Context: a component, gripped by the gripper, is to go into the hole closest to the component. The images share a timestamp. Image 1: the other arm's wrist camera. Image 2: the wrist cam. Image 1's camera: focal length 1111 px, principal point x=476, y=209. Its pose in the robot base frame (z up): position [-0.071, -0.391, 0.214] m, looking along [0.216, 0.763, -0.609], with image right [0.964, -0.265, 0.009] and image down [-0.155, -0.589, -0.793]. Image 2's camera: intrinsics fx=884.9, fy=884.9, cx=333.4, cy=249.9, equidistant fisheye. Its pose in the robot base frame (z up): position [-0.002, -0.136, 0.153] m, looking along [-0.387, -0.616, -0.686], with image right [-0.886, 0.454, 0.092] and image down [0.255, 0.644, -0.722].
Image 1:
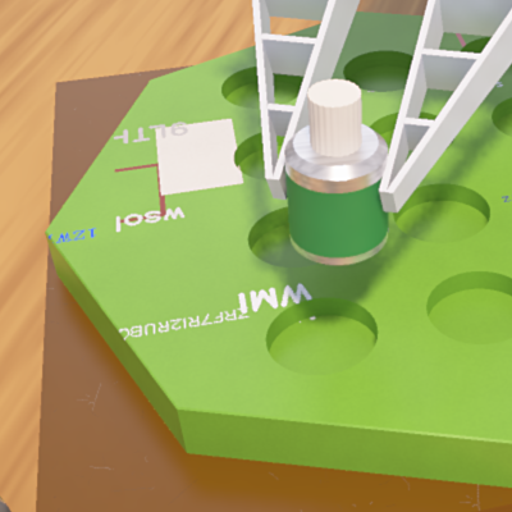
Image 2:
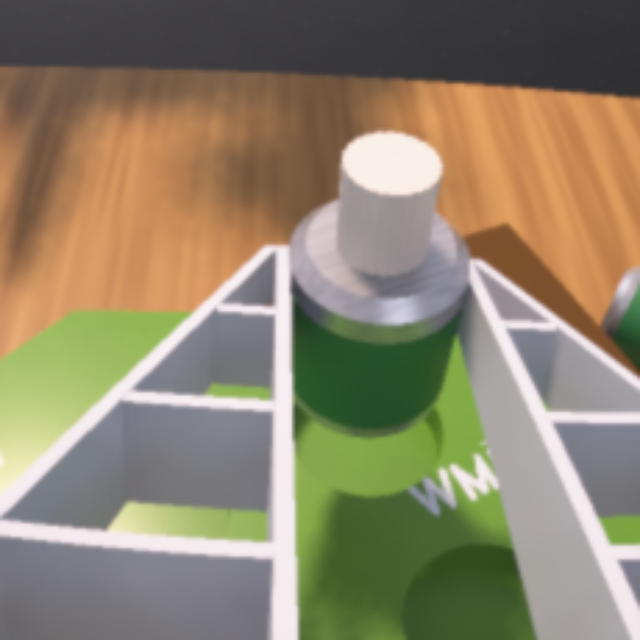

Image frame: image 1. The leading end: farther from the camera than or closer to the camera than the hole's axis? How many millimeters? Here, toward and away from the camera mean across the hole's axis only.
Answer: 6.0 mm farther
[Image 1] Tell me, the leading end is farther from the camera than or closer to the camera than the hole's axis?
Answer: farther
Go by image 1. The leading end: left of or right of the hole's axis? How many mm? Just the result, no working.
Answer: 5.9 mm right
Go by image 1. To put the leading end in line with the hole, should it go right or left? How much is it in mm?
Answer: 5.9 mm left
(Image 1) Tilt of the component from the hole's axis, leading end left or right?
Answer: left
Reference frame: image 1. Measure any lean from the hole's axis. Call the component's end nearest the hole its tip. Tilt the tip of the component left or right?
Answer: Right
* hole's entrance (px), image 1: x=322, y=334
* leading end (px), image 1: x=339, y=240
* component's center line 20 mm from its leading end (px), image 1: x=336, y=167
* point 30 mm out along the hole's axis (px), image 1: x=311, y=233
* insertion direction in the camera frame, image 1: [-0.01, 0.79, 0.61]
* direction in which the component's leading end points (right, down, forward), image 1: [-0.05, 0.80, 0.60]
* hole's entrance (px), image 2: x=366, y=428
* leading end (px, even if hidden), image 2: x=363, y=380
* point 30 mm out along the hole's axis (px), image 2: x=392, y=304
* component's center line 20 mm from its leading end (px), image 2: x=376, y=280
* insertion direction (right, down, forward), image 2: [-0.09, 0.72, 0.69]
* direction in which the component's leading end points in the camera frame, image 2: [-0.06, 0.71, 0.70]
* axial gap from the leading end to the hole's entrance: 22.5 mm
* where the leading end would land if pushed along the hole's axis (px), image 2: x=346, y=467
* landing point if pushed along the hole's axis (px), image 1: x=345, y=314
